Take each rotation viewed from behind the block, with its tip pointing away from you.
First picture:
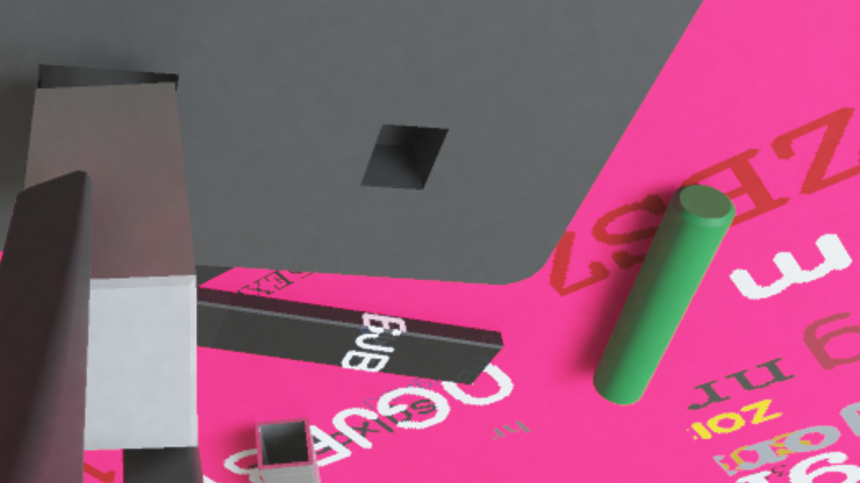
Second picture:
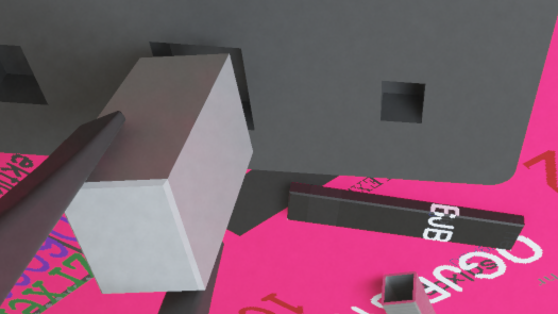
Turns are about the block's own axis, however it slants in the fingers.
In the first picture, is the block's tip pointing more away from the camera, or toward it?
Away
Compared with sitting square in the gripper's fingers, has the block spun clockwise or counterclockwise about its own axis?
Clockwise
